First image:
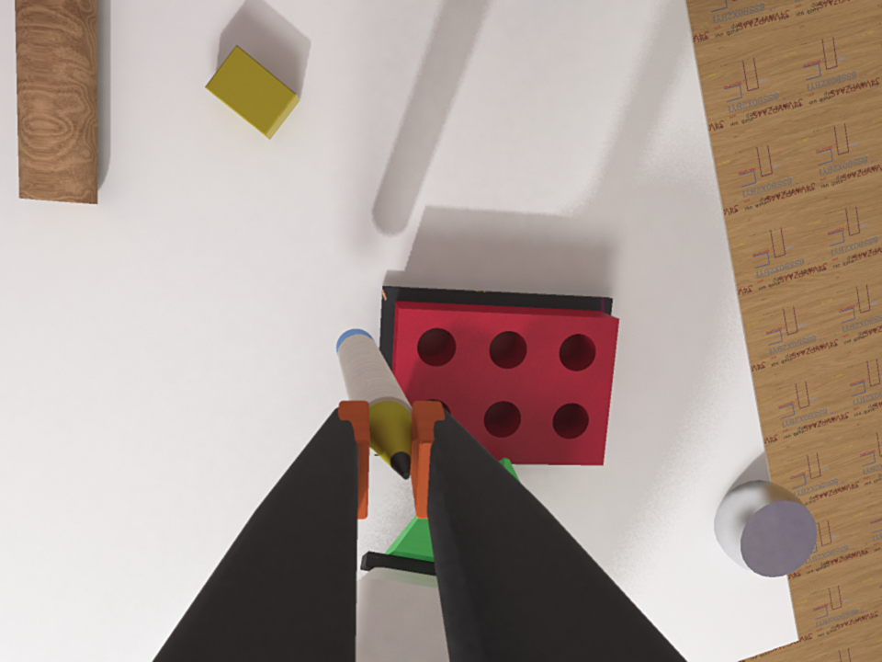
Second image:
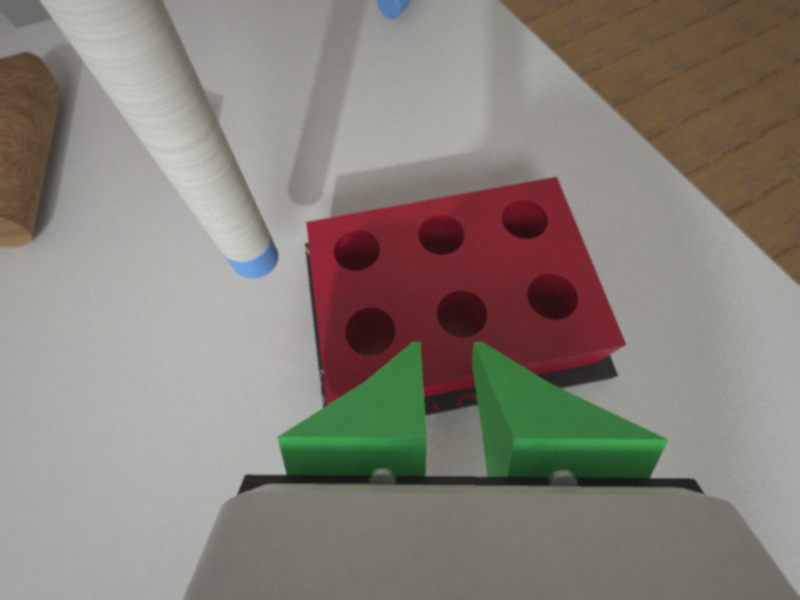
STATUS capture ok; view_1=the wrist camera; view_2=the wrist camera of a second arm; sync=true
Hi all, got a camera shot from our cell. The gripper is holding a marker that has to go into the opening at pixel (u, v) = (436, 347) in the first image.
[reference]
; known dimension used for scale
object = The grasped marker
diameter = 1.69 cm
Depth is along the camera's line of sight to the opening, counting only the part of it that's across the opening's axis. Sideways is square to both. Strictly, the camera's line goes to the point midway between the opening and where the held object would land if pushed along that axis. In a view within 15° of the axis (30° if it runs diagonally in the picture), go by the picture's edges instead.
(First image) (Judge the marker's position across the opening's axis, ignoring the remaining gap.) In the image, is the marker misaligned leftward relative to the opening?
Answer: Yes

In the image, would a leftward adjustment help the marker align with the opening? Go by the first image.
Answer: No

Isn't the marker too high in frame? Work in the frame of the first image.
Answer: Yes

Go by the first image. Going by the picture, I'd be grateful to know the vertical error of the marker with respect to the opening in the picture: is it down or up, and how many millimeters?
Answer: Up, 2.3 mm

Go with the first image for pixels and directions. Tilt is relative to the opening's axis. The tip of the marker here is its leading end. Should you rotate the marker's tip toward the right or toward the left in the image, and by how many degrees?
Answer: Toward the right, 5°

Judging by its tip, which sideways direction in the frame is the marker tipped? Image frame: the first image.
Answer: Left

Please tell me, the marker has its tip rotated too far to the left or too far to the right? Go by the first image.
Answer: Too far to the left.
